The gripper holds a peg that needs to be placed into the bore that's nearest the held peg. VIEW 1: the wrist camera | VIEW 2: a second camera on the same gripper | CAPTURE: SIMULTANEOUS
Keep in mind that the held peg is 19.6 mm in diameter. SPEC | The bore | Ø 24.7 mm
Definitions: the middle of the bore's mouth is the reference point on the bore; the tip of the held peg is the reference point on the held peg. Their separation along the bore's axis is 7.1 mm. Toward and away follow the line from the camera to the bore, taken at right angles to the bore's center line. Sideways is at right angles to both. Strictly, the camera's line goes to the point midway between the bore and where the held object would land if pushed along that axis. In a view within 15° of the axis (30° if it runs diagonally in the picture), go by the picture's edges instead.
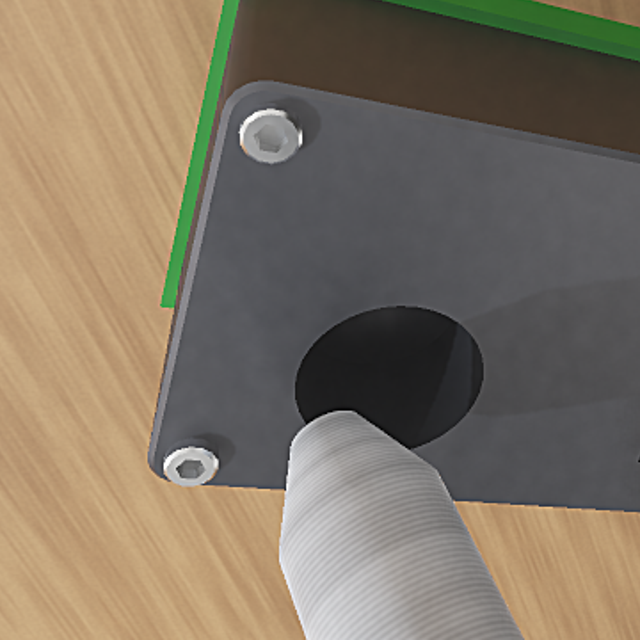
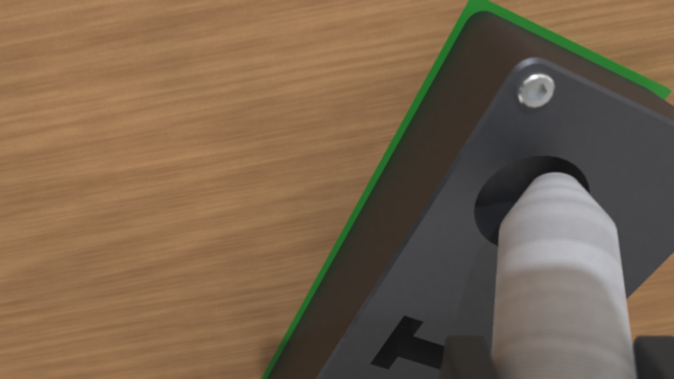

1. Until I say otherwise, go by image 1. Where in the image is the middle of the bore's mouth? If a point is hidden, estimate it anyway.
(391, 383)
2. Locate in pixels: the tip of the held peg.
(326, 435)
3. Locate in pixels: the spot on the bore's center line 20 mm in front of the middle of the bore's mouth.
(409, 507)
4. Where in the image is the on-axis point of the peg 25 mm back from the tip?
(411, 631)
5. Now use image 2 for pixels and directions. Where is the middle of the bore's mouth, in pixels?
(531, 205)
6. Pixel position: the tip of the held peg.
(554, 189)
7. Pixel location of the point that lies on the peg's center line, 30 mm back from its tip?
(558, 324)
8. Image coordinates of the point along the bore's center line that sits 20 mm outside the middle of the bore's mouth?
(566, 265)
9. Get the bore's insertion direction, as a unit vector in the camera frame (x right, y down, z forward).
[0.00, -0.52, 0.85]
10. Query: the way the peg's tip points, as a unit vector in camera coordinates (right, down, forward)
[0.26, -0.72, 0.65]
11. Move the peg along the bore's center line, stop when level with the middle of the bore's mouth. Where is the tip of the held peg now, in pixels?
(541, 171)
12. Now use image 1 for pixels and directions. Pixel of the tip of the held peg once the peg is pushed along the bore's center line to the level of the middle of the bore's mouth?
(324, 394)
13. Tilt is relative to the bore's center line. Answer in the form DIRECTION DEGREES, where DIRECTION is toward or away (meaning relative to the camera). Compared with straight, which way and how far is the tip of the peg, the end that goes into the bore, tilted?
toward 14
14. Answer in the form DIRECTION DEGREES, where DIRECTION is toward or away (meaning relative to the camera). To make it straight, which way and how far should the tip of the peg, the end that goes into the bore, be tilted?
away 14
